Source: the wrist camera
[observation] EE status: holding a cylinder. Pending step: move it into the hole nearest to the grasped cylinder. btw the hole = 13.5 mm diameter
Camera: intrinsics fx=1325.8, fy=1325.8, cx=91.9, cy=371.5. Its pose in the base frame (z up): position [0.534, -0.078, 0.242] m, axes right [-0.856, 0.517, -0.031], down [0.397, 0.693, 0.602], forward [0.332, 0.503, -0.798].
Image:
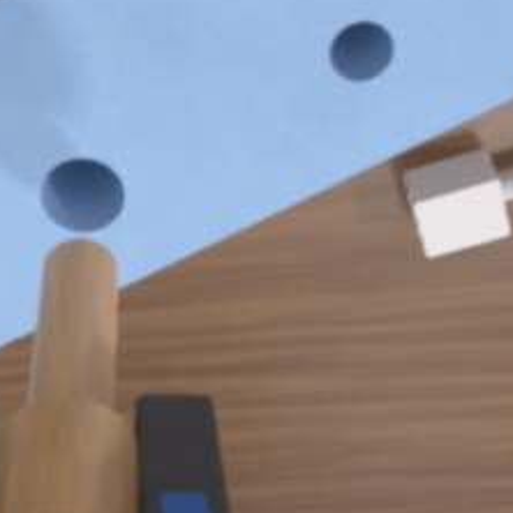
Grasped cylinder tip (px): (80, 270)
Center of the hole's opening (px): (82, 196)
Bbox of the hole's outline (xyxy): [40, 158, 124, 232]
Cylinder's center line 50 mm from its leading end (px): (64, 503)
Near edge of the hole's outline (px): (85, 158)
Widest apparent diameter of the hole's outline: 85 px
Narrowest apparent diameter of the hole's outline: 74 px
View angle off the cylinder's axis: 33°
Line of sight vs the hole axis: 30°
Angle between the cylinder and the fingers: 5°
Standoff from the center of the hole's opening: 2.02 cm
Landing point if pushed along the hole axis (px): (85, 201)
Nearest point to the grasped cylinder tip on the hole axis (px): (77, 264)
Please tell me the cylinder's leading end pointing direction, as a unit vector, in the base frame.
[0.00, 0.00, -1.00]
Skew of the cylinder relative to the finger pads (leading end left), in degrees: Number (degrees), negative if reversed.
-2
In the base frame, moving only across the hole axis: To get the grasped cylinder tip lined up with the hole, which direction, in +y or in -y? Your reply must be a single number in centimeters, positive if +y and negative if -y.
-0.11
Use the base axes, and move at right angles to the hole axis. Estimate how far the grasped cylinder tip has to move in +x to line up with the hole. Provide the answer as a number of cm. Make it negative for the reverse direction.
-0.02
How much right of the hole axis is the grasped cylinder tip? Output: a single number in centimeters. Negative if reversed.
+0.05
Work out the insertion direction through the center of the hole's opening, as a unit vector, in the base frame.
[0.00, 0.00, -1.00]
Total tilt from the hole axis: 0°
